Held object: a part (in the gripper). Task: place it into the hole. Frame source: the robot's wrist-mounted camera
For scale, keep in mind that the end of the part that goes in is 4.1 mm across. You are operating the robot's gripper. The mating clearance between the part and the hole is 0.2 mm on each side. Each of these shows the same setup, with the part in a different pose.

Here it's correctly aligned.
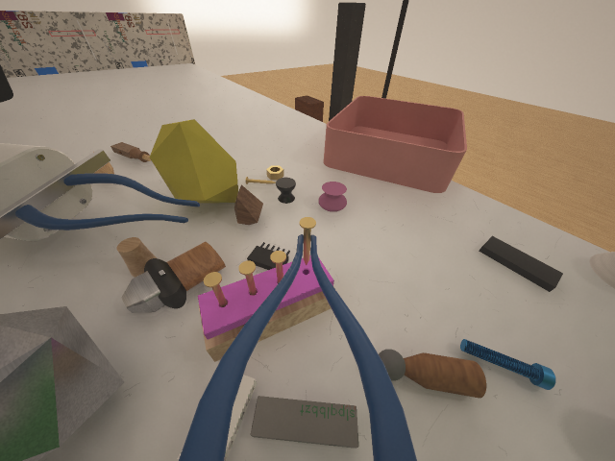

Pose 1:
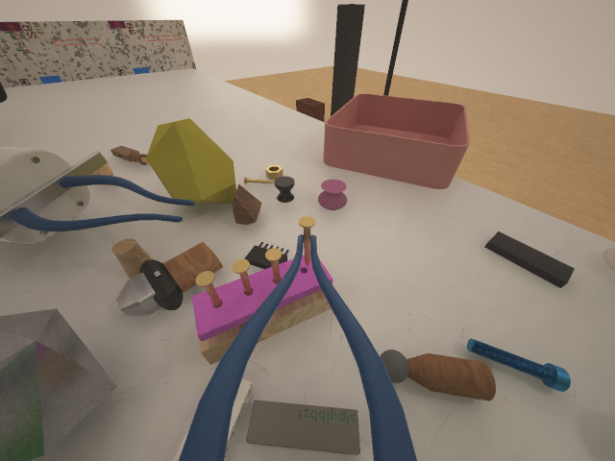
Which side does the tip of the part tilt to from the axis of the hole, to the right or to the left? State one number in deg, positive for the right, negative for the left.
0
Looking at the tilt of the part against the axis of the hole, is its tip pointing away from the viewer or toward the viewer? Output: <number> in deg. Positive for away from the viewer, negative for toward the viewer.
-2
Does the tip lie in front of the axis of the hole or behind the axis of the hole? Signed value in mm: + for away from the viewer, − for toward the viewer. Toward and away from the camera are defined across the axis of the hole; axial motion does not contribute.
1.2
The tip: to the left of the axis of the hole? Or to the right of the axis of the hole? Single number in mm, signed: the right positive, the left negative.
2.4
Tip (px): (307, 266)

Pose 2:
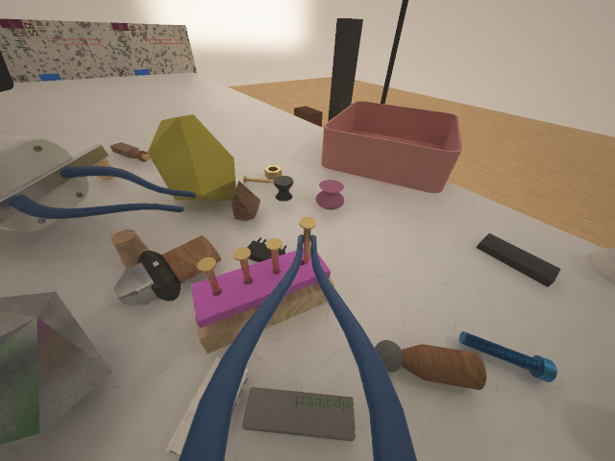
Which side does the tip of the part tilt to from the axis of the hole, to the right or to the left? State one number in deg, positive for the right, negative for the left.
0
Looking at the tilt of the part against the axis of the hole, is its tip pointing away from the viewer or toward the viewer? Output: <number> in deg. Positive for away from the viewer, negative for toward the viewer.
2
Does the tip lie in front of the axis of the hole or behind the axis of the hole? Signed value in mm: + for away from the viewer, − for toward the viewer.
-3.2
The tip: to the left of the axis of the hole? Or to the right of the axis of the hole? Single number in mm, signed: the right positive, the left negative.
2.7
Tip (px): (306, 265)

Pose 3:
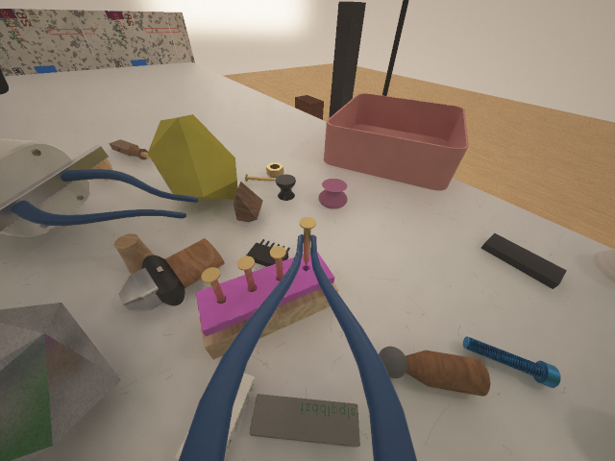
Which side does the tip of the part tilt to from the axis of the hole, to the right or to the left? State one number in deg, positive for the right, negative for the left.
0
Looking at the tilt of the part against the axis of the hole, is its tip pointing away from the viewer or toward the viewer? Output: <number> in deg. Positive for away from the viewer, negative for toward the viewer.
0
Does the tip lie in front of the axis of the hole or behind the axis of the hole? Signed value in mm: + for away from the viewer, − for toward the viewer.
-0.1
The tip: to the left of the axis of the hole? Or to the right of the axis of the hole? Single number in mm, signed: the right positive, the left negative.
0.0
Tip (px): (306, 265)

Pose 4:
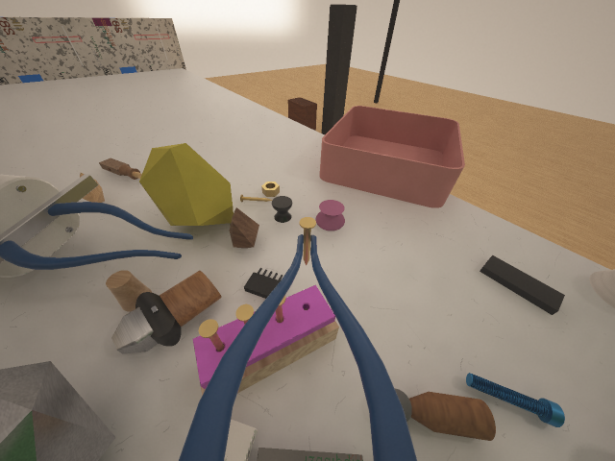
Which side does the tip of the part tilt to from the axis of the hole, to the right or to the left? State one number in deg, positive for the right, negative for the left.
0
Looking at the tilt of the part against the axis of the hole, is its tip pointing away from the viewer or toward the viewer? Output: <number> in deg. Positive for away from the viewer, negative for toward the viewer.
0
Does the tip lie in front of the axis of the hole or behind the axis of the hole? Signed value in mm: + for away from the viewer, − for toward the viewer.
19.4
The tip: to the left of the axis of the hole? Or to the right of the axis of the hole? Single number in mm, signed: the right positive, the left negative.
-1.0
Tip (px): (306, 265)

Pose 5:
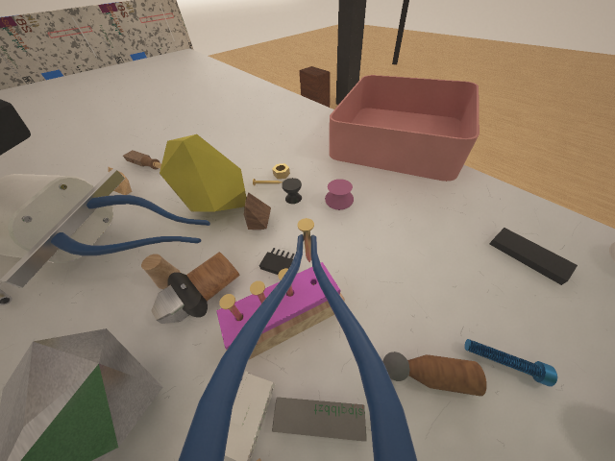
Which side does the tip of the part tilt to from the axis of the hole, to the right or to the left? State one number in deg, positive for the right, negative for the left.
0
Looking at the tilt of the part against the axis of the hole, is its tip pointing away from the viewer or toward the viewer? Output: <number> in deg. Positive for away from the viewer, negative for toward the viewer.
0
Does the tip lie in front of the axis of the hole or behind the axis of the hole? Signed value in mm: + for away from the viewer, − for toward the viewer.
3.8
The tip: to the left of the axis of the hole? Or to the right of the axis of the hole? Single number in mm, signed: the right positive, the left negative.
-1.4
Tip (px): (309, 262)

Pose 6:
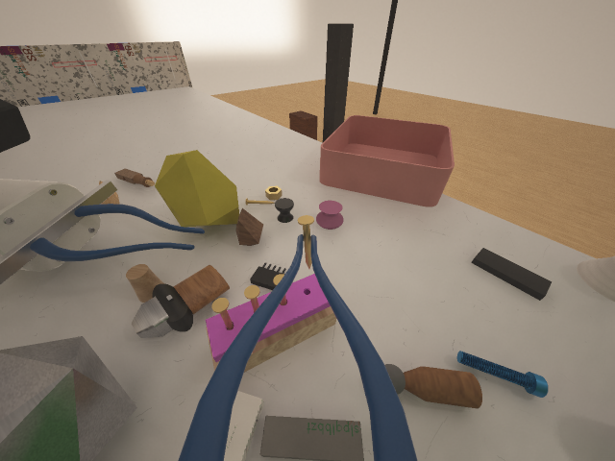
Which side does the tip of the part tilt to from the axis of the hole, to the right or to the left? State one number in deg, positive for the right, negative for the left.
3
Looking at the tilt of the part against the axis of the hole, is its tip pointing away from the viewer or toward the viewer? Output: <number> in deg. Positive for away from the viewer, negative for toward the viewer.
-6
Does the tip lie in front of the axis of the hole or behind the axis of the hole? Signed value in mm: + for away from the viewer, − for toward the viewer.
-0.2
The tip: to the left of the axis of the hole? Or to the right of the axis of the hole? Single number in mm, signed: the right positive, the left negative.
1.5
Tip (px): (309, 269)

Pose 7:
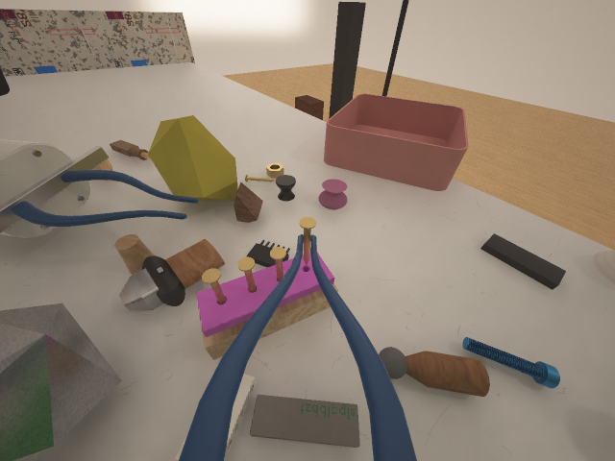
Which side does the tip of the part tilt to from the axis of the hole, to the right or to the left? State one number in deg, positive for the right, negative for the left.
0
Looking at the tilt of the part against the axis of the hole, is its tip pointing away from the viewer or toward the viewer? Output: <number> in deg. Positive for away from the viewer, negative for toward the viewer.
0
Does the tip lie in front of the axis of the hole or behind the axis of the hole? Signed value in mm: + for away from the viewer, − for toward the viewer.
0.0
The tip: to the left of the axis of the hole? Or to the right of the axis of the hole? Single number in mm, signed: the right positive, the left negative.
0.0
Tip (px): (306, 265)
